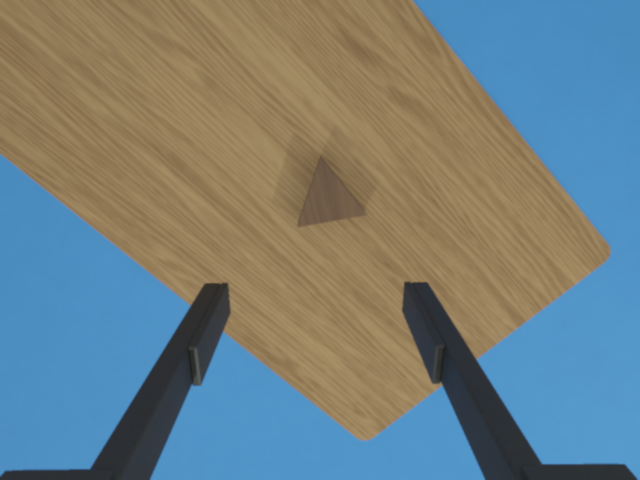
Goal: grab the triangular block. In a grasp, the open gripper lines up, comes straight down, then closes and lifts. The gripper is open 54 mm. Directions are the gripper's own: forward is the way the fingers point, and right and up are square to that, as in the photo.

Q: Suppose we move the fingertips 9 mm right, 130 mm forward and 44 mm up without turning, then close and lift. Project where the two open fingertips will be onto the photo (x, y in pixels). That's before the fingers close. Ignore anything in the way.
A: (285, 126) and (377, 126)

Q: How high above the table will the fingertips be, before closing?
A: 6 mm

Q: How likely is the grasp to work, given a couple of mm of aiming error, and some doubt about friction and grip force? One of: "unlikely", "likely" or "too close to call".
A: unlikely

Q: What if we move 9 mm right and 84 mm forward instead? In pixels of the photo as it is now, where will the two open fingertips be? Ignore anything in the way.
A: (281, 221) and (386, 220)

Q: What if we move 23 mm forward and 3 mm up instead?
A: (242, 262) and (390, 261)
